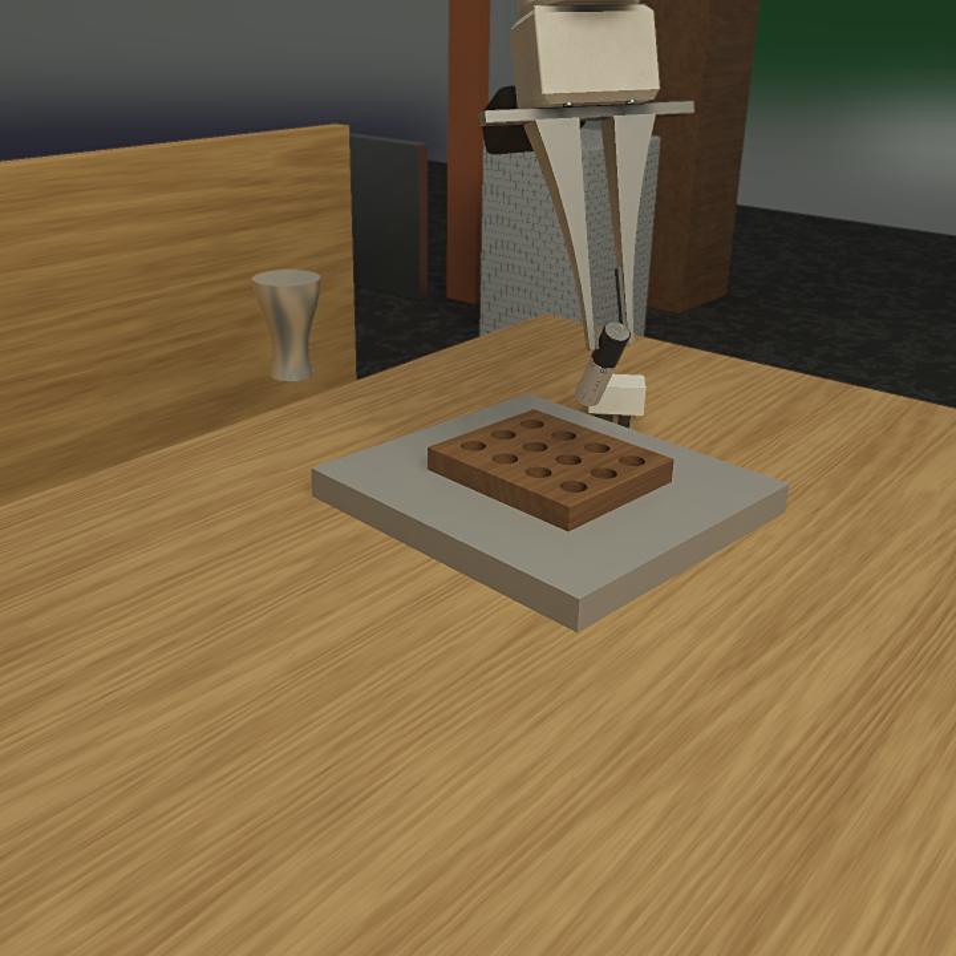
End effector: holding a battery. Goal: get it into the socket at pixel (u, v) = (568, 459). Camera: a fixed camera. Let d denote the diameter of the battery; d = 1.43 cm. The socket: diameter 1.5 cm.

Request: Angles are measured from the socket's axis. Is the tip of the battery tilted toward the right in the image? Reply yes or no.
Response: no
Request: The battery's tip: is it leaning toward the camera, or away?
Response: away
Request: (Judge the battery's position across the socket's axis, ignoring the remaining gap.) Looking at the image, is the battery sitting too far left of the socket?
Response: No
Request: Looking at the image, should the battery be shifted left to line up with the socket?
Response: Yes
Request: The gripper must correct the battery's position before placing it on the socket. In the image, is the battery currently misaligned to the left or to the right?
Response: To the right
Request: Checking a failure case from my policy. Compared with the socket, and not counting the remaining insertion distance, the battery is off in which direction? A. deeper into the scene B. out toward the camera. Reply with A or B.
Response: B
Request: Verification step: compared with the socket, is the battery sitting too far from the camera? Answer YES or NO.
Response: NO
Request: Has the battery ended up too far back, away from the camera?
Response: No
